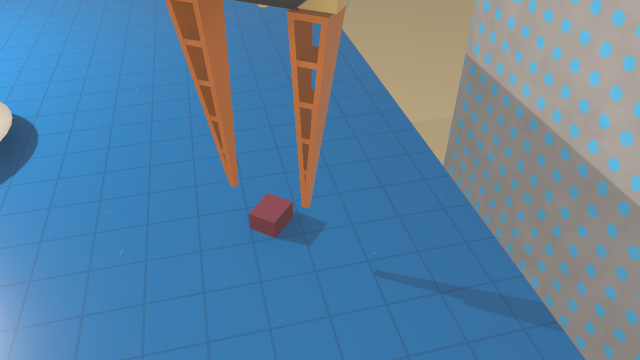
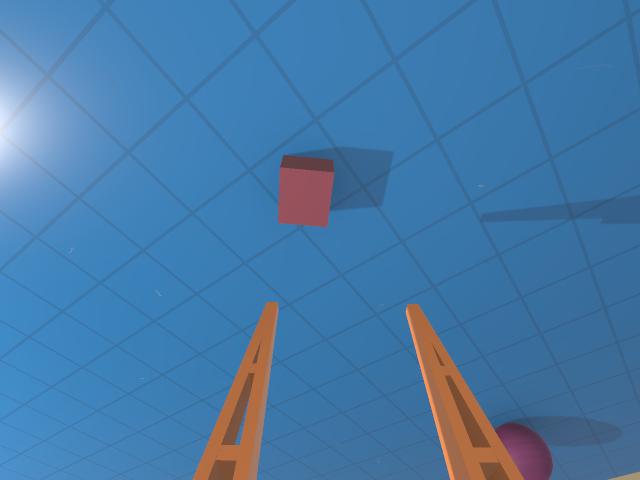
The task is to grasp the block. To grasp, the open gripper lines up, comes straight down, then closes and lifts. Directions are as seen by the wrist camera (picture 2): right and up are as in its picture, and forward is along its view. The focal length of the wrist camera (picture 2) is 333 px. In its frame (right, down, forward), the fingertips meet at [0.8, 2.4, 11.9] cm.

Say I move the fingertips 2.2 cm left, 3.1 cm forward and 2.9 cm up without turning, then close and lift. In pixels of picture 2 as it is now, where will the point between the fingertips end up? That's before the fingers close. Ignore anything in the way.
[288, 228]

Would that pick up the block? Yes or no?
No
